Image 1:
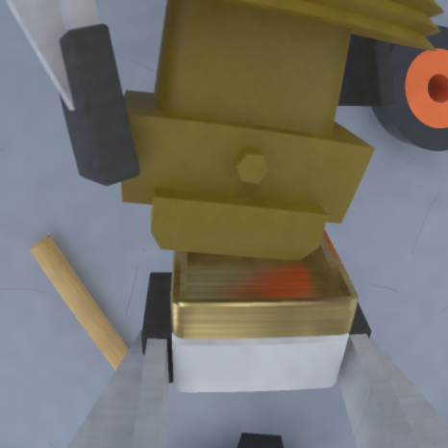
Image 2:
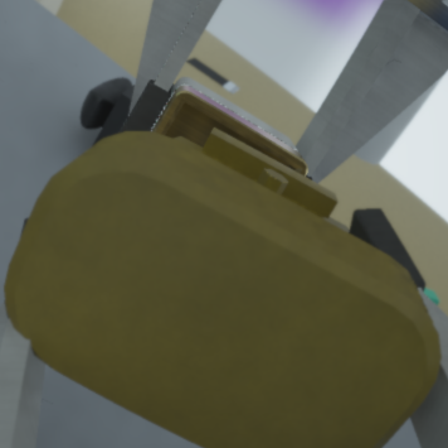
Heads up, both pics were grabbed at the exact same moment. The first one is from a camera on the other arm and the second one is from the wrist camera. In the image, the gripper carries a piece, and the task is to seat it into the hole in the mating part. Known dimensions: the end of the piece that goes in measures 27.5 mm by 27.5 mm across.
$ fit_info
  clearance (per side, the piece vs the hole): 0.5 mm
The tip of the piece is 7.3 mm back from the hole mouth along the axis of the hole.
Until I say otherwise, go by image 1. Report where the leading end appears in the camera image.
(222, 224)
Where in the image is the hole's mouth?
(257, 252)
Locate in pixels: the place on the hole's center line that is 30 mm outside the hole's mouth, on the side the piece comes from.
(267, 102)
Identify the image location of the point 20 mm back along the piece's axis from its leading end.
(241, 119)
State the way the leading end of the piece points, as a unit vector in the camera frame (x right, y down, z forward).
[-0.14, 0.89, 0.44]
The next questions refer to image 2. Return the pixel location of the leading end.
(243, 212)
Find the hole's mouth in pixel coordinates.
(207, 191)
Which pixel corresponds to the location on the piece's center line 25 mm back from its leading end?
(235, 259)
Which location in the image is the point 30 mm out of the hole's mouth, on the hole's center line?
(212, 247)
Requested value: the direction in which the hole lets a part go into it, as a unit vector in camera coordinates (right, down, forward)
[0.09, -0.28, 0.96]
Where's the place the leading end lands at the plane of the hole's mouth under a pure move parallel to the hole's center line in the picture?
(240, 200)
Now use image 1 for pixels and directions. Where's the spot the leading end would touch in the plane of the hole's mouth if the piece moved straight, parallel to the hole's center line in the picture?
(221, 257)
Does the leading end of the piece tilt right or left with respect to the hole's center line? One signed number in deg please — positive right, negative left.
-7
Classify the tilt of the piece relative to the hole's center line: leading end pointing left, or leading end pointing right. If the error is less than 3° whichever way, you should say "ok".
left
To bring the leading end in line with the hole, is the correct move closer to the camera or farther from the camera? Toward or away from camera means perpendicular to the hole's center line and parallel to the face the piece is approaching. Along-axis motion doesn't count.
farther
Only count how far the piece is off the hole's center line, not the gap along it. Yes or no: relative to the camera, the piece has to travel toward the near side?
No
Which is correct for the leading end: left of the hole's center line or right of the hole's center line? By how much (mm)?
7 mm left
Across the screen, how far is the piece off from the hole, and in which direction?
7 mm to the left
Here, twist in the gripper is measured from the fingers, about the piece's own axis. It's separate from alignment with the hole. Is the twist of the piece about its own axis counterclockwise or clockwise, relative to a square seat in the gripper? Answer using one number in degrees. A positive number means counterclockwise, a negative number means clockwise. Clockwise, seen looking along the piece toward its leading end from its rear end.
-27
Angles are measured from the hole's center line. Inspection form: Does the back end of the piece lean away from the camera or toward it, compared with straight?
The back end leans 3° away from the camera.
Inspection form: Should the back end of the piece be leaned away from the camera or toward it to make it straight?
The back end should be leaned 3° toward the camera.
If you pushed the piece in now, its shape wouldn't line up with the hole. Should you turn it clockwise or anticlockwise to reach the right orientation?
Turn it clockwise.
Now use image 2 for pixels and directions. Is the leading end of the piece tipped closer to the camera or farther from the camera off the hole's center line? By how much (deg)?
3° farther
